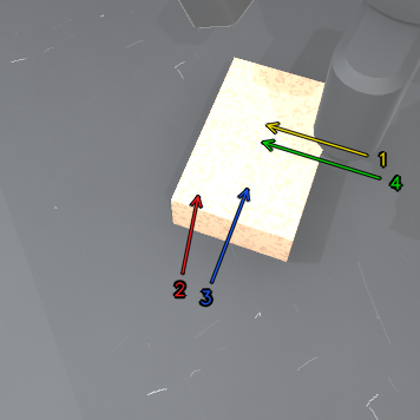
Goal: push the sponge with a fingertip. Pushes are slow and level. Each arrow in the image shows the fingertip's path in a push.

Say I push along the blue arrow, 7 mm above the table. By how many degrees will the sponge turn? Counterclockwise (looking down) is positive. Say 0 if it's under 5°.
0
